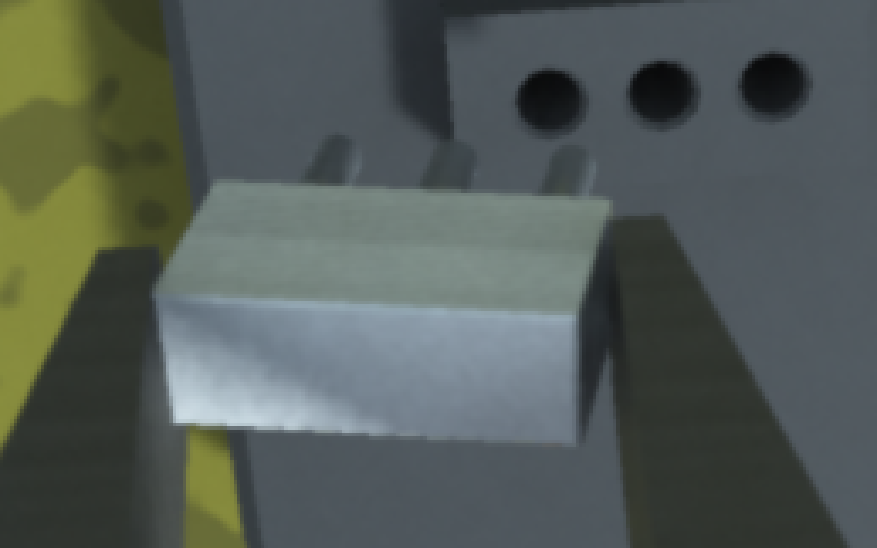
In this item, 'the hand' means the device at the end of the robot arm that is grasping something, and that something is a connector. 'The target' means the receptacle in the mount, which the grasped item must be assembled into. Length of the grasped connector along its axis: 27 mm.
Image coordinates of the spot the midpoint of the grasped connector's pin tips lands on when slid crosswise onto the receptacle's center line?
(676, 153)
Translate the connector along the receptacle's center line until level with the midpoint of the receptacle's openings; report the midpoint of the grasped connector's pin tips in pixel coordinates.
(450, 101)
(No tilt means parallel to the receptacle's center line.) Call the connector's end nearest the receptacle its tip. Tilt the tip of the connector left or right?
Left
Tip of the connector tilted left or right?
Right
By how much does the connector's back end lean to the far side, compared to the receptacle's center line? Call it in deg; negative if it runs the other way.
1
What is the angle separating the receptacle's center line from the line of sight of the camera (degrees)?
24°
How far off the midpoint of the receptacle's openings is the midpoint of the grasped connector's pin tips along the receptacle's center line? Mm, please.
9.9 mm
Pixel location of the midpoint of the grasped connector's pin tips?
(455, 160)
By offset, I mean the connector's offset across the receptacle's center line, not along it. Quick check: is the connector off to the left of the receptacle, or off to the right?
It's off to the left.
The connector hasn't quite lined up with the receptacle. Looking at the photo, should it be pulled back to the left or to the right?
It should be pulled back to the right.
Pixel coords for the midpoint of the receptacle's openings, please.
(661, 94)
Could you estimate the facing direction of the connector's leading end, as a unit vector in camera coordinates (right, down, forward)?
[0.13, -0.58, 0.81]
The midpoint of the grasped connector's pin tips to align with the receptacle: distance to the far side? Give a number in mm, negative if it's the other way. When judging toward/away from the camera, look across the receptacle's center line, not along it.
2.1
